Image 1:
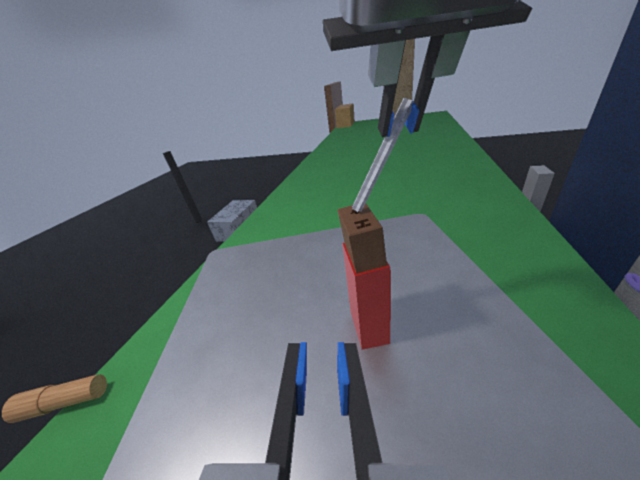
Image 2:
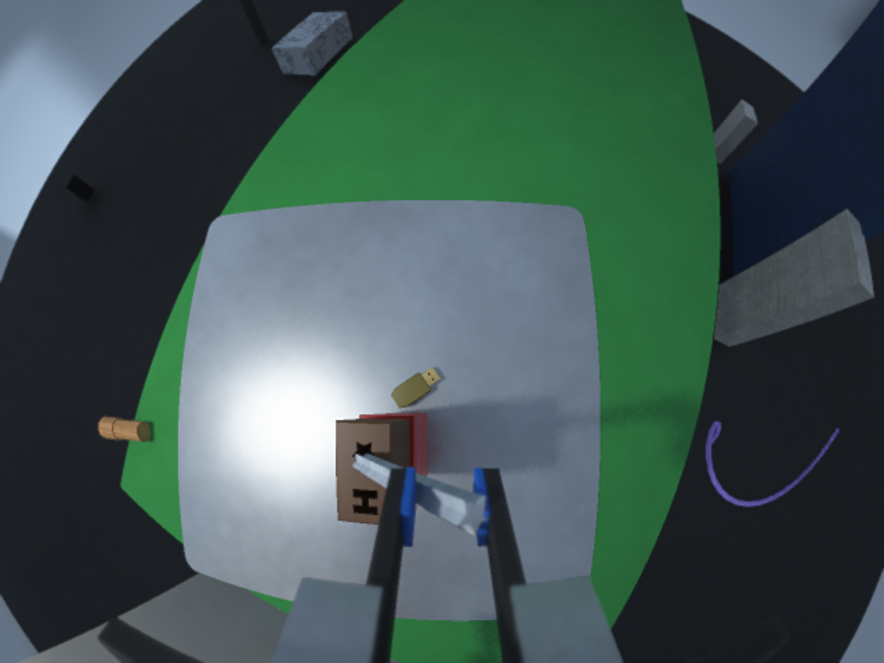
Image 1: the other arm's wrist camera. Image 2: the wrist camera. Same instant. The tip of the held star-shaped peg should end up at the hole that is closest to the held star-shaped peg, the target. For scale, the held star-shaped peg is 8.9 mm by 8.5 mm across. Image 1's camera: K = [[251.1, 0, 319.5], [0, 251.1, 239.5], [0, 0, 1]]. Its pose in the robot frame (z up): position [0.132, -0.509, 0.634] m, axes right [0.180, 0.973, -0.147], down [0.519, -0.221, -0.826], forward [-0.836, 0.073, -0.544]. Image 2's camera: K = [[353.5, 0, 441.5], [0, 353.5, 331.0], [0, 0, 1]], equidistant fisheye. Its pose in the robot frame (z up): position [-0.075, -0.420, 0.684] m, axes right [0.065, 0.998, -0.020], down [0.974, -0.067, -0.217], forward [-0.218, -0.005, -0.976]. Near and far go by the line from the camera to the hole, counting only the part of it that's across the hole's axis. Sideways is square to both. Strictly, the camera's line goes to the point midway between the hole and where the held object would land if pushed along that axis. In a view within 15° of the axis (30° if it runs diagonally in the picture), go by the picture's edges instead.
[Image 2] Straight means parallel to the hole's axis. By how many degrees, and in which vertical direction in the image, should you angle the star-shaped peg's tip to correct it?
13° down

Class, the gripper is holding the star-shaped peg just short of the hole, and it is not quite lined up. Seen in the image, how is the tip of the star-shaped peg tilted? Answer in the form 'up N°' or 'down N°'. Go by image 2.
up 13°

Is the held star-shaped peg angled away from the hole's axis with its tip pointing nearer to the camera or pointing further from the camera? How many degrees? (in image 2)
32 degrees further

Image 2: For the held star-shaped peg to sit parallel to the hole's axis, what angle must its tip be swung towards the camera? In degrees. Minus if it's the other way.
32

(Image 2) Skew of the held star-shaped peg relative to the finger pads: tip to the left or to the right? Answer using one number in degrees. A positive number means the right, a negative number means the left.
-28
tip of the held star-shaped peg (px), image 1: [356, 209]
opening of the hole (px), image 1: [355, 211]
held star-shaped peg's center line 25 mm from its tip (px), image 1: [369, 182]
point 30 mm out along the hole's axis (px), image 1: [350, 178]
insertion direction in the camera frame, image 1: [0.23, 0.81, 0.54]
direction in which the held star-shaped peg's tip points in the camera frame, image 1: [-0.35, 0.82, 0.46]
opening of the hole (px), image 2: [364, 452]
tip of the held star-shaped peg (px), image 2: [361, 462]
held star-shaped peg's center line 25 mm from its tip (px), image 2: [380, 472]
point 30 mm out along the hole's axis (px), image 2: [337, 462]
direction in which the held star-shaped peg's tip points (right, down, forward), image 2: [-0.47, 0.20, 0.86]
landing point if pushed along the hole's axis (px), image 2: [364, 461]
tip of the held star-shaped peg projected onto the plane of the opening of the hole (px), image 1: [356, 213]
